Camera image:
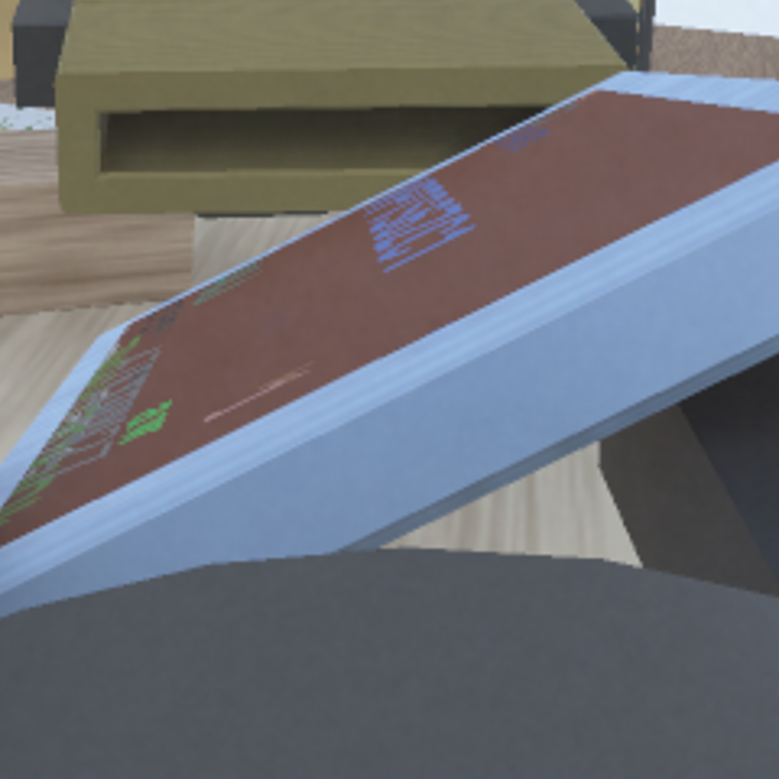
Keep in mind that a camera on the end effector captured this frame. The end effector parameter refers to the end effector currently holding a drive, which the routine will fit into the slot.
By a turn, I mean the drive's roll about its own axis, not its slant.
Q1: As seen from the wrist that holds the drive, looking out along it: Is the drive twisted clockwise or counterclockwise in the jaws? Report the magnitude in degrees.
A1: Counterclockwise, 26°
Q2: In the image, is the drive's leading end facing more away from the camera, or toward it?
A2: Away
